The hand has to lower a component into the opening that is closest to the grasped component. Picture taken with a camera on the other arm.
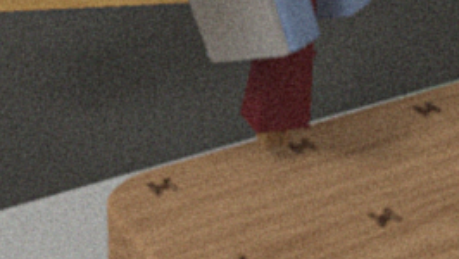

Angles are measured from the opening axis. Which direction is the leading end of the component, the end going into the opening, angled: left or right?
left
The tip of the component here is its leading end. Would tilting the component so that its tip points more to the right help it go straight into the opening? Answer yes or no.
yes
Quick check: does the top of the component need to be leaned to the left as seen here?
Yes.
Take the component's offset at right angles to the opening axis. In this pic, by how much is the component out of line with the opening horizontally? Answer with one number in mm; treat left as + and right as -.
+6 mm
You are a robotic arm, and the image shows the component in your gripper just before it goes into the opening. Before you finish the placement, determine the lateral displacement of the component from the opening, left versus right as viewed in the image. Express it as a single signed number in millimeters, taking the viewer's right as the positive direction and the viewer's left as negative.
-6 mm
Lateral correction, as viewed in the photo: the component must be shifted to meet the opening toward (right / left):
Right
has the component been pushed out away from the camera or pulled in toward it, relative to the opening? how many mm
pulled in toward the camera, 5 mm
